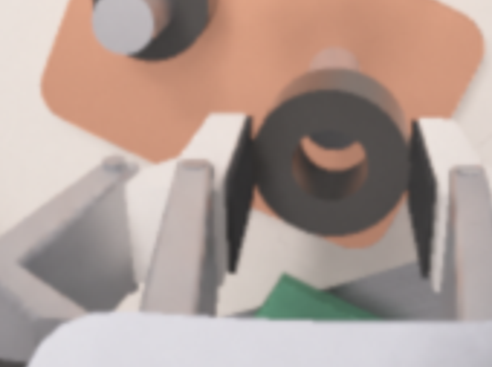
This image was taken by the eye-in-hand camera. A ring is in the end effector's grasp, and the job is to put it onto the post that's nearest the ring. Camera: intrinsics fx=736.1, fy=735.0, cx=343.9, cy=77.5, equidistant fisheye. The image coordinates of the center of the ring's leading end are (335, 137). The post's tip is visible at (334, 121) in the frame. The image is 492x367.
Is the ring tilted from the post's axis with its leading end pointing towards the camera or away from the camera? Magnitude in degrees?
0 deg

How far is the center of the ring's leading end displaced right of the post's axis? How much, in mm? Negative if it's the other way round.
+0.4

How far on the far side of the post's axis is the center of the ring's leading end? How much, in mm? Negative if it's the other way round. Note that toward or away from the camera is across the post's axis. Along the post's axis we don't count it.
+0.8

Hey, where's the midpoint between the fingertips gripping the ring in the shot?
(331, 159)

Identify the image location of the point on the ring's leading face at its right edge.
(408, 139)

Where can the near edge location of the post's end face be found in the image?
(334, 90)

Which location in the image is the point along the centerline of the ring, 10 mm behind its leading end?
(332, 152)

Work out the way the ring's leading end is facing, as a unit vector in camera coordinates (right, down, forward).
[0.07, -0.27, 0.96]

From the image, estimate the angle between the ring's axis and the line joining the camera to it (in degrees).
21

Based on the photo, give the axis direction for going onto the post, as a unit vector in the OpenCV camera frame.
[-0.01, -0.28, 0.96]

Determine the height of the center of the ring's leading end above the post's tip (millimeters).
10.0

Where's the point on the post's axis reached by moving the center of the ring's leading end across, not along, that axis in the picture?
(334, 134)

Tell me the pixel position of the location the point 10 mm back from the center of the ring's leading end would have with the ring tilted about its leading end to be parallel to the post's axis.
(335, 152)

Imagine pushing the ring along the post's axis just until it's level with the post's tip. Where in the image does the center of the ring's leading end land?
(335, 124)
